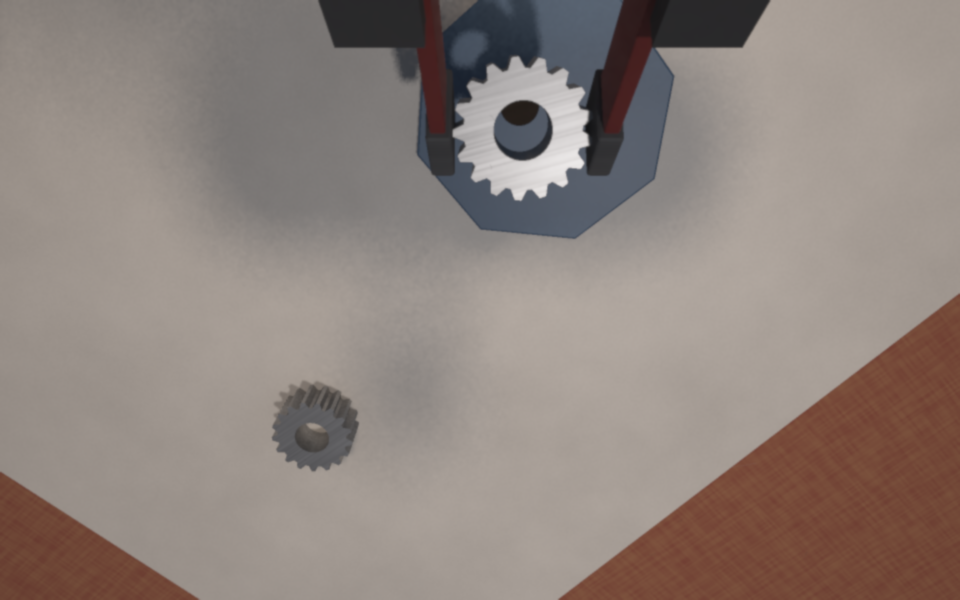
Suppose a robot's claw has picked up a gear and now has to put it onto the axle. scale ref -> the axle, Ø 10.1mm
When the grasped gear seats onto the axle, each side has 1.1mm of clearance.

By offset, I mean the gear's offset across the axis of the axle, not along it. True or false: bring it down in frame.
False
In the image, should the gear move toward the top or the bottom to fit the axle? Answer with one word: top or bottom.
top
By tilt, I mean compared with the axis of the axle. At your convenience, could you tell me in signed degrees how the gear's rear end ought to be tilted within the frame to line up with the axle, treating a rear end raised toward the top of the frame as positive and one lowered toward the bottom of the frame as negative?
-2°
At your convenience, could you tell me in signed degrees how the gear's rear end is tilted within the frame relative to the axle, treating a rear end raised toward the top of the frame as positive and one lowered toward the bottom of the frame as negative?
+2°
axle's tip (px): [519, 105]
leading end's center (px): [520, 123]
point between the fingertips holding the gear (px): [520, 143]
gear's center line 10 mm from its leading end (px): [522, 129]
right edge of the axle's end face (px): [539, 105]
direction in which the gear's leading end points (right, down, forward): [0.00, -0.36, 0.93]
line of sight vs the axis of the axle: 7°
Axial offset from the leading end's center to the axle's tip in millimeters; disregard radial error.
Can't tell exactly from nearly end-on: about 21 to 41 mm. A side view would settle it.
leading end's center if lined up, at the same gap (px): [522, 119]
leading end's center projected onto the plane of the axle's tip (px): [517, 109]
